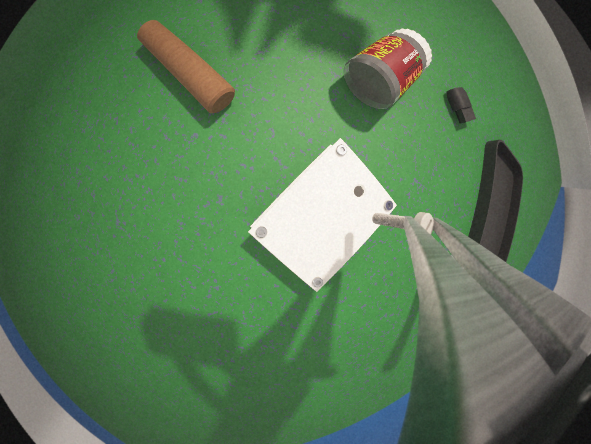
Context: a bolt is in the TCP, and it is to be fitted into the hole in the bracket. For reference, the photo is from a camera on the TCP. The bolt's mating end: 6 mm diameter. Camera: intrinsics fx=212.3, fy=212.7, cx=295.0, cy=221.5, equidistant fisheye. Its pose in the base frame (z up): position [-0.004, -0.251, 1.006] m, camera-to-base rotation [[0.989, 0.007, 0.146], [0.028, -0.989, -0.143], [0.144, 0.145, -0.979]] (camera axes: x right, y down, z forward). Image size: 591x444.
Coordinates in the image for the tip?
(375, 218)

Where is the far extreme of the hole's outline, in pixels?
(364, 192)

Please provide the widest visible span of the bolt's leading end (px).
11 px

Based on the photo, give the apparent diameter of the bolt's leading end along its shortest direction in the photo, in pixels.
7 px

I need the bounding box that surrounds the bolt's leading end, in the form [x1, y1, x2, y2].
[371, 212, 379, 223]

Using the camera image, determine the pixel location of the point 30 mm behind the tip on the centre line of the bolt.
(423, 225)

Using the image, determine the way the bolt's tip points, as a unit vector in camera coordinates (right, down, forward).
[-0.40, -0.12, 0.91]

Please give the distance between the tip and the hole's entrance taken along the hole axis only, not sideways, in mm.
21.6 mm

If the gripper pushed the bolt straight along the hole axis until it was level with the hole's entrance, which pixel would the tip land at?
(358, 213)

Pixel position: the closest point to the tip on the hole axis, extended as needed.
(376, 192)

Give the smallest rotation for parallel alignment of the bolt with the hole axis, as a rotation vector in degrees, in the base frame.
[1, -16, 0]

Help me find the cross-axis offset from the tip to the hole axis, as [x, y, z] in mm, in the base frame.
[-0.2, 13.7, 0.0]

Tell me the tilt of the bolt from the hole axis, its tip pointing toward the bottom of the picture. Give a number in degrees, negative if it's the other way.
3

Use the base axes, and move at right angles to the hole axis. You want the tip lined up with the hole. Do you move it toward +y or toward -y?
+y

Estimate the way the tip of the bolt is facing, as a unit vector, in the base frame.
[-0.27, -0.02, -0.96]

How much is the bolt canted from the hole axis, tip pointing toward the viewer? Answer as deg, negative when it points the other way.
15

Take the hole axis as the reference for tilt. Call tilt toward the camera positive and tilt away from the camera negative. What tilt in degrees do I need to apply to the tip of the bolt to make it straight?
-15°
